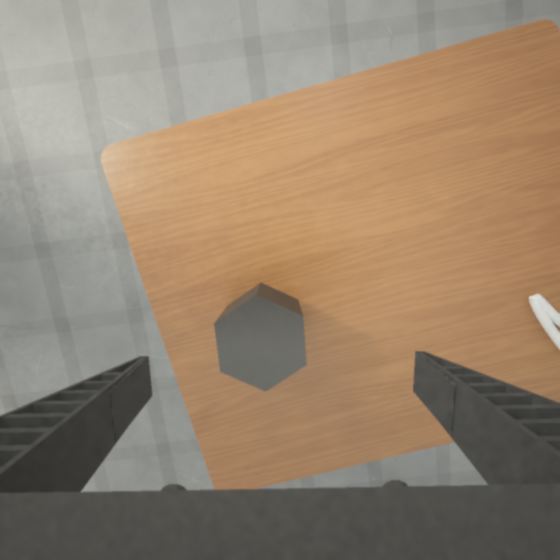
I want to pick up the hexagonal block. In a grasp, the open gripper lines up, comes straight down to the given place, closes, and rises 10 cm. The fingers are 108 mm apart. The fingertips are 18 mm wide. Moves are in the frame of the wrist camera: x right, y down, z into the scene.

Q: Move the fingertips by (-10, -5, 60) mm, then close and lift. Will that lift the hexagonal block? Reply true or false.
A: true

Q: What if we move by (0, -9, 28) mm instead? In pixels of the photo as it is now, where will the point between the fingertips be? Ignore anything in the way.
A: (281, 337)

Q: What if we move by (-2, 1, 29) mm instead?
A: (278, 356)
